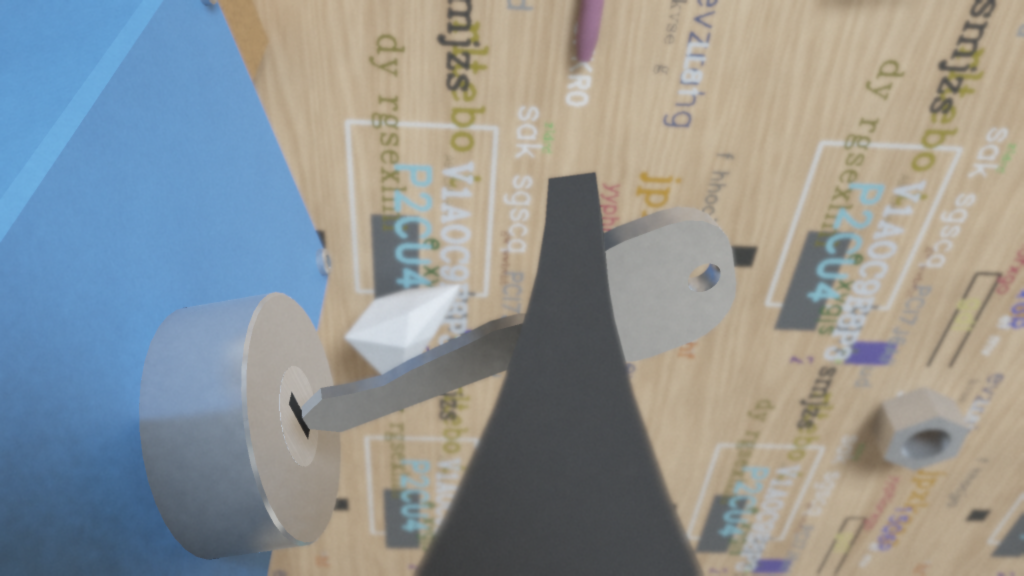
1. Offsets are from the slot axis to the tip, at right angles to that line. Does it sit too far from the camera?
No.
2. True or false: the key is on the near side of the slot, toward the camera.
True
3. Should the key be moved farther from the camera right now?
Yes
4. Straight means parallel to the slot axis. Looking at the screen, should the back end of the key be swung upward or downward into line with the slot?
downward
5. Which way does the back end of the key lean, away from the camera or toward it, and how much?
Away from the camera, 6 degrees.
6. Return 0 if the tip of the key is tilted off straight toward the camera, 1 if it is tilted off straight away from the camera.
0
